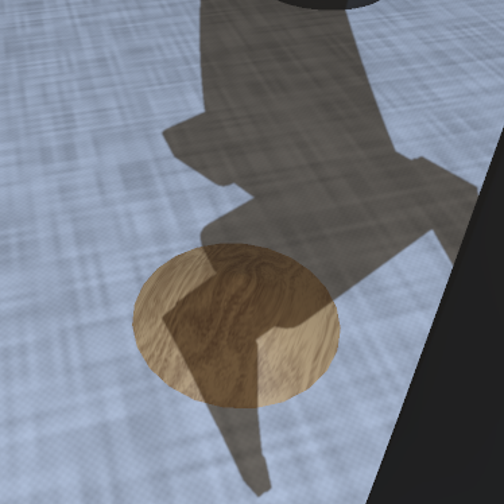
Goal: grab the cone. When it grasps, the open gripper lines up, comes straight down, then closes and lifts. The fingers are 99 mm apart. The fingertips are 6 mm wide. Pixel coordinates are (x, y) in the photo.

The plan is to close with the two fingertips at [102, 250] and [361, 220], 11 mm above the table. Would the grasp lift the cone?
No.
